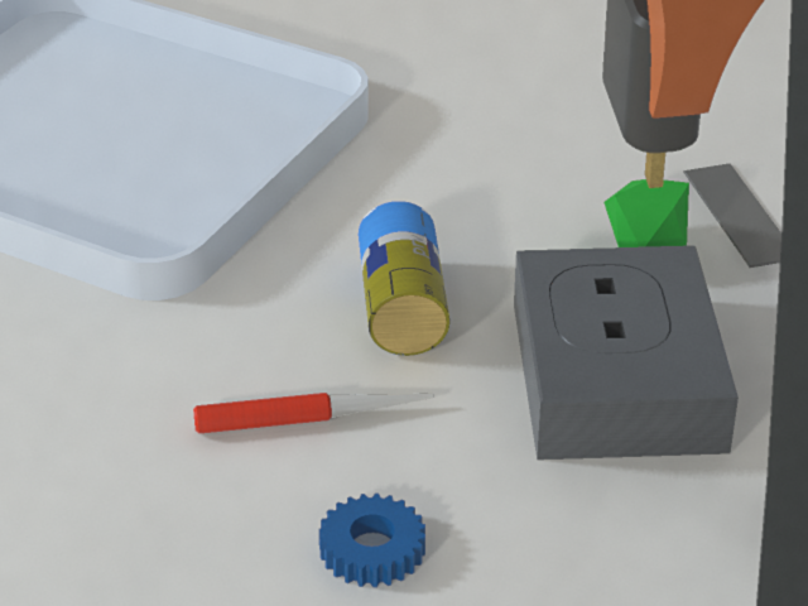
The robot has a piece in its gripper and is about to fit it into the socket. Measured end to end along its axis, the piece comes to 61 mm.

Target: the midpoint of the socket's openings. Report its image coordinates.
(609, 307)
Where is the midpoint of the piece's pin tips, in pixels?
(645, 159)
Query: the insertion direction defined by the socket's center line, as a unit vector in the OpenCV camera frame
[0.00, 0.79, 0.62]
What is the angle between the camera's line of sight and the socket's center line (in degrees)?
52 degrees
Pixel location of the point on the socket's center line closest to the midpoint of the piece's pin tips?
(622, 160)
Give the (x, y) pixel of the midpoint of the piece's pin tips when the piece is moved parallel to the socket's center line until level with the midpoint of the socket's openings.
(631, 306)
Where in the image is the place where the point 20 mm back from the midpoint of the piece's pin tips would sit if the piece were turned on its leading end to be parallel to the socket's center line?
(650, 101)
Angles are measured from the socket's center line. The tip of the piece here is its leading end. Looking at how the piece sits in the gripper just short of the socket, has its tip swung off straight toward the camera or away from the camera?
Its tip has swung 4° away from the camera.
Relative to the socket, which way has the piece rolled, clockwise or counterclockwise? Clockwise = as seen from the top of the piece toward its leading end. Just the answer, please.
Counterclockwise
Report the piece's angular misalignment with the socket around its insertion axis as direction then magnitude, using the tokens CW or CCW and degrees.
CCW 5
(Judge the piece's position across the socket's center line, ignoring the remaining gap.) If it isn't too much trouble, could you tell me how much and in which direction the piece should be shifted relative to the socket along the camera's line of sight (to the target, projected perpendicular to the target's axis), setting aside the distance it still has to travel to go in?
2 mm toward the camera
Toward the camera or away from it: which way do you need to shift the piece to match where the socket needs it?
Toward
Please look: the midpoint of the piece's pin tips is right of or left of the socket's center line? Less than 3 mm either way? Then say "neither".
Right
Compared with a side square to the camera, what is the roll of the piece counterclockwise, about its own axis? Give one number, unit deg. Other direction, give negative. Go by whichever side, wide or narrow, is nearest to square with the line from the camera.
+16
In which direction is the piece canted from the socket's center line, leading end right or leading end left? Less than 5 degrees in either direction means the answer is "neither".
neither
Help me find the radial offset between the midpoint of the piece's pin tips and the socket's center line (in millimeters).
7 mm
